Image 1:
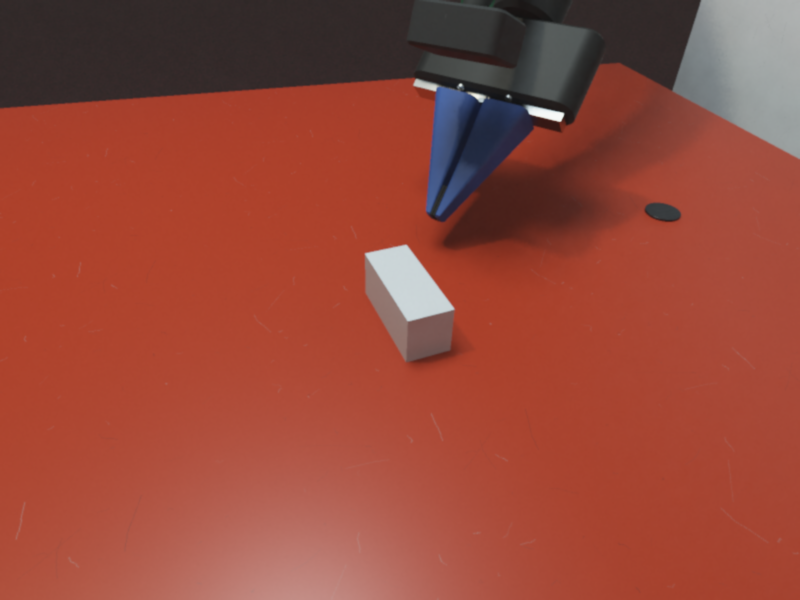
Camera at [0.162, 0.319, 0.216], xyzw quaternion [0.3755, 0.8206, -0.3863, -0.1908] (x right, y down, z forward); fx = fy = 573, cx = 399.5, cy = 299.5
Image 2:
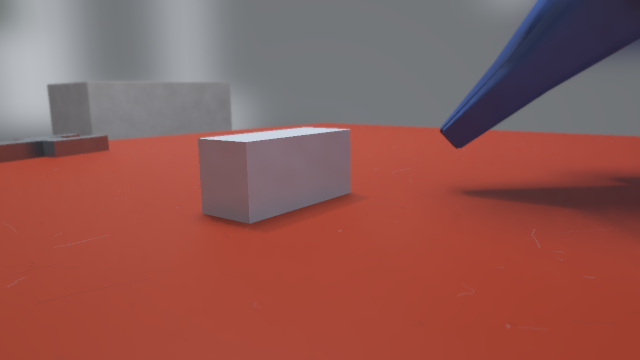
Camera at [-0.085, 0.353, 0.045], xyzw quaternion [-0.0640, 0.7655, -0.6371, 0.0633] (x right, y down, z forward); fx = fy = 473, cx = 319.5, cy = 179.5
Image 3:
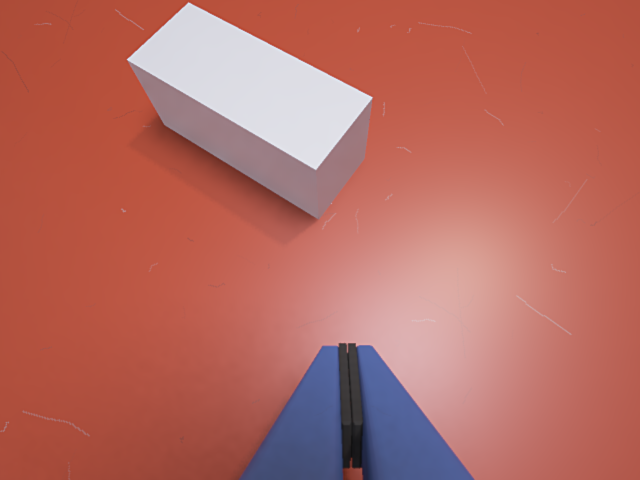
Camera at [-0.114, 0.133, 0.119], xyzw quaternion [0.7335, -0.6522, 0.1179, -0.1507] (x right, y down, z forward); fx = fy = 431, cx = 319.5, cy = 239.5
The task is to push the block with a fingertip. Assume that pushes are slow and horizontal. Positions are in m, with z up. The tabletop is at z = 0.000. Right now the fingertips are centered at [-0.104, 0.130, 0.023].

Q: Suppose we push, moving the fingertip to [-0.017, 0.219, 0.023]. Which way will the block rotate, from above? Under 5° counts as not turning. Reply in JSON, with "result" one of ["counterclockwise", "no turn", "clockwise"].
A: {"result": "no turn"}
